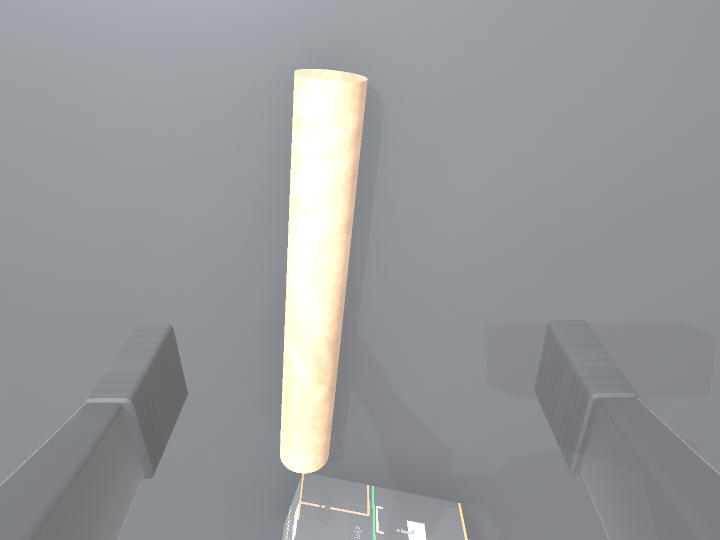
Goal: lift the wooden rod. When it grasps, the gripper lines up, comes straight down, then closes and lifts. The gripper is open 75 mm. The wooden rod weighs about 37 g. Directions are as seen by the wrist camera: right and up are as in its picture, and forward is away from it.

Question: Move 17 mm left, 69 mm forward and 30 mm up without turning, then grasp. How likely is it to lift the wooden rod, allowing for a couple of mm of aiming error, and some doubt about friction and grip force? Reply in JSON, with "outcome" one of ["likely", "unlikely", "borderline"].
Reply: {"outcome": "borderline"}

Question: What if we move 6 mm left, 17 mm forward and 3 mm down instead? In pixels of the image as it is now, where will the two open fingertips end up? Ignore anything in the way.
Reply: [182, 362] and [492, 359]
